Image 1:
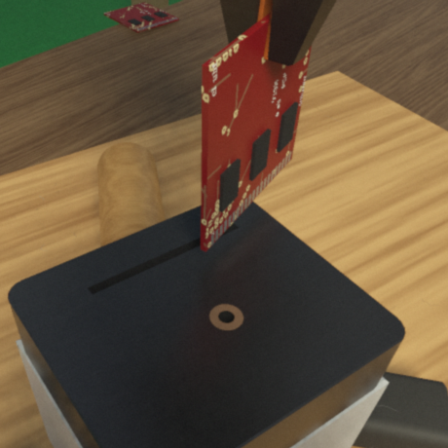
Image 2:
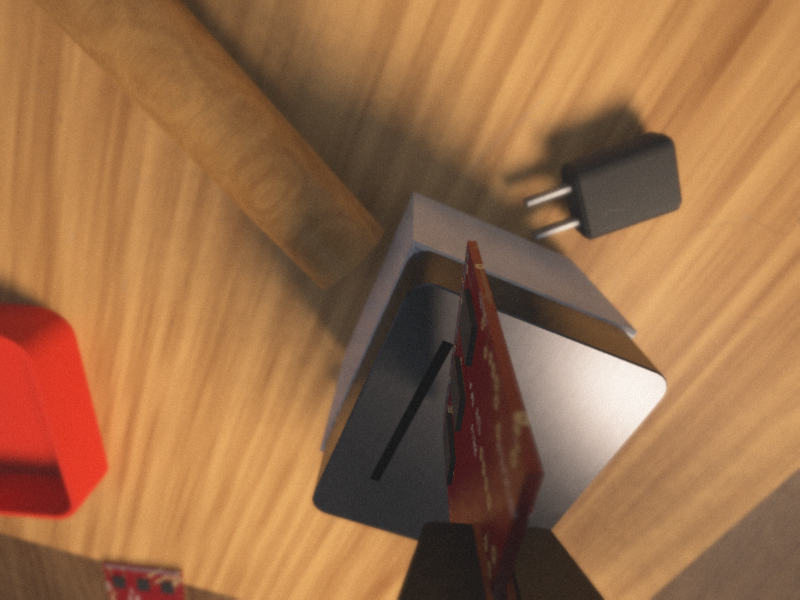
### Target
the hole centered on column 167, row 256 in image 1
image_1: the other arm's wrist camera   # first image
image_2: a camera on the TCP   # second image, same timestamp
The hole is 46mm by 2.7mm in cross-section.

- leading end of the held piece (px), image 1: (249, 201)
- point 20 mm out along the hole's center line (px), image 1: (168, 193)
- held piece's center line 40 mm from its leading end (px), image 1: (264, 59)
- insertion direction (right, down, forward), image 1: [-0.02, 0.67, 0.74]
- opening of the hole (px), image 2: (408, 417)
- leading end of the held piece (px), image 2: (457, 341)
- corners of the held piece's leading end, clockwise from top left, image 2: (467, 241), (476, 242), (449, 419), (442, 418)
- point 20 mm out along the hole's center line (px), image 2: (406, 484)
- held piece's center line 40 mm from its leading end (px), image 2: (482, 530)
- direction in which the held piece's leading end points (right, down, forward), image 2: [0.02, -0.51, 0.86]
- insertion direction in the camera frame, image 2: [0.02, -0.42, 0.91]
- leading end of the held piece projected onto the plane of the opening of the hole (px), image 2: (454, 326)
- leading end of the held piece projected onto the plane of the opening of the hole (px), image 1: (246, 219)

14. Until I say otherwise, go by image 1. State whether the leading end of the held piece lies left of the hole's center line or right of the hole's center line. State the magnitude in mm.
right, 20.5 mm

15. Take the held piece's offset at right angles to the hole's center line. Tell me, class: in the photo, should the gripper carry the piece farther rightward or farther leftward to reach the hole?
It should carry it farther leftward.

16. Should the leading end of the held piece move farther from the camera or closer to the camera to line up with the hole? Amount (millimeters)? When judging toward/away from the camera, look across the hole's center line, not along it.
closer, 17.8 mm

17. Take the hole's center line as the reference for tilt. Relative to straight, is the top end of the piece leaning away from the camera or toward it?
It leans 5 degrees toward the camera.

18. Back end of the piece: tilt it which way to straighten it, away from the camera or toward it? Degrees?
Away from the camera, 5°

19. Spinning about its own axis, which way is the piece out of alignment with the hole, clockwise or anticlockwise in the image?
It's out anticlockwise.

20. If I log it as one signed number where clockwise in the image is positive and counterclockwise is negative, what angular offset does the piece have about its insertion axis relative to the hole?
-19°

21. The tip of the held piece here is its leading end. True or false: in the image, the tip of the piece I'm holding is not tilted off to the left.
True

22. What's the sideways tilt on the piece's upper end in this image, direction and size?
Left, 3°

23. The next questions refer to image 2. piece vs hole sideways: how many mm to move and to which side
11.9 mm, left

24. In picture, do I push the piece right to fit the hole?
No

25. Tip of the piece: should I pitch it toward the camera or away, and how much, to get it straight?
Away, 5°

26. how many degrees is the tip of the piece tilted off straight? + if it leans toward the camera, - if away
+5°

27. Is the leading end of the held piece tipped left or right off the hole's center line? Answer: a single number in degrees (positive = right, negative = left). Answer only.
1
